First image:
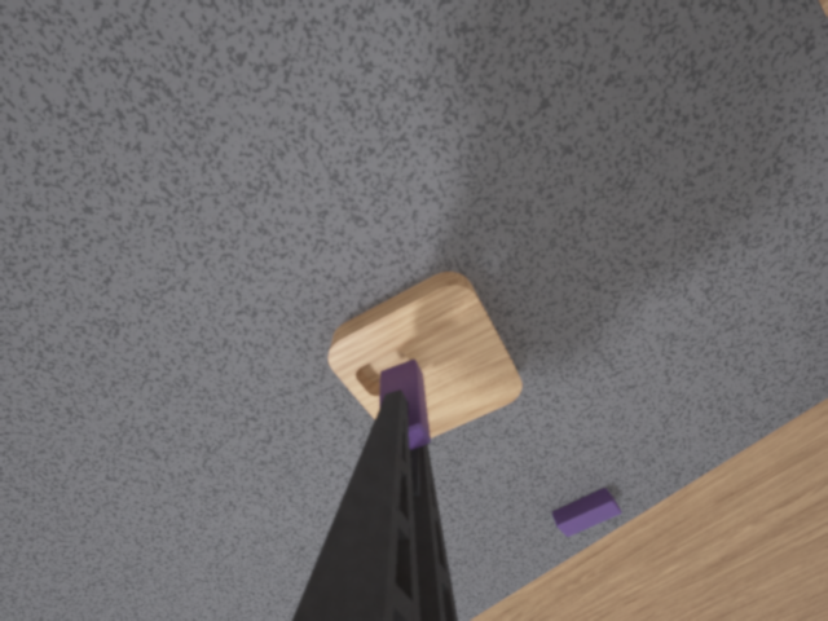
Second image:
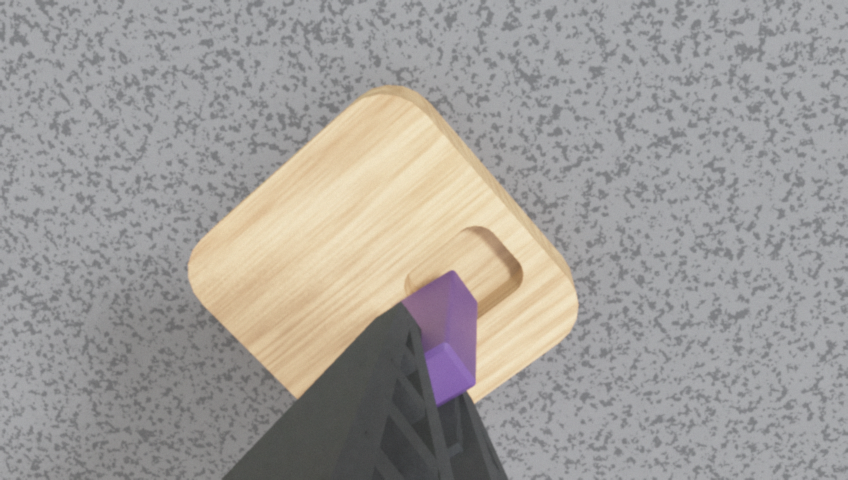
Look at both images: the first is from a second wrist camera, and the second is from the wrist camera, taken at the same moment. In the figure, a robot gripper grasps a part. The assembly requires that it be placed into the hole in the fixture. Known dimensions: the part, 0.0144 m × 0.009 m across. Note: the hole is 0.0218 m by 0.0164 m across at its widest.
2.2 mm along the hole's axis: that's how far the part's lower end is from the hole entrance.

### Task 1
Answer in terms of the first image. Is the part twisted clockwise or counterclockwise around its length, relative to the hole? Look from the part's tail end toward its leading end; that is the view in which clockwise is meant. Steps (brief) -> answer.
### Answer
Across its leading end, its midline runs from (386, 377) to (417, 366)
Matched to the hole, that would run from (387, 378) to (416, 364)
So it's rolled about 7° clockwise
So: Clockwise

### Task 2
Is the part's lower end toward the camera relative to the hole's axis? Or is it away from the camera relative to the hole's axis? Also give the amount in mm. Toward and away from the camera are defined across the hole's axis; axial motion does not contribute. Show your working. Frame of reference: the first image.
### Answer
The first image: leading end at (401, 371), hole at (386, 374)
The second image: leading end at (436, 303), hole at (463, 280)
Let g be the gap along the axis, d the offset away from the first image's camera, and s the offset to the right in the first image
s ≈ 6.0 mm
In the first image it looks -1.0 mm out along the axis: 0.62 g + 0.78 d - 0.02 s = -1.0
In the second image it looks 4.9 mm out along the axis: 0.38 g - 0.89 d + 0.25 s = 4.9
Solving: g = 2.2 mm, d = -2.9 mm
So: 2.9 mm toward
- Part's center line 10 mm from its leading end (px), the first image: (402, 389)
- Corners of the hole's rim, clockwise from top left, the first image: (350, 372), (400, 347), (421, 377), (373, 399)
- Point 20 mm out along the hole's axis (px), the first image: (386, 412)
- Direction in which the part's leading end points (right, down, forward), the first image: [-0.05, -0.49, 0.87]
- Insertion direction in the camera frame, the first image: [-0.06, -0.49, 0.87]
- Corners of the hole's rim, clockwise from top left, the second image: (394, 283), (479, 216), (533, 277), (448, 341)
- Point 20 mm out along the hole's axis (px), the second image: (459, 323)
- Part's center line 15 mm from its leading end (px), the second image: (431, 336)
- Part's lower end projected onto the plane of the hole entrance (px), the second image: (436, 298)
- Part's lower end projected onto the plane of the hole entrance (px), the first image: (401, 368)

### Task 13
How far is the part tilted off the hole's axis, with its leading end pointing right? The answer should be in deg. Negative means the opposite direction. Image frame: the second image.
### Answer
0

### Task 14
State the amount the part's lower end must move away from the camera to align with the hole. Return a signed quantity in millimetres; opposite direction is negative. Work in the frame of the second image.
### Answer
-4.6

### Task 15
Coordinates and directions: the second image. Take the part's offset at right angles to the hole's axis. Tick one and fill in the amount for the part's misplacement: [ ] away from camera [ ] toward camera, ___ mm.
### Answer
Away from camera, 4.6 mm
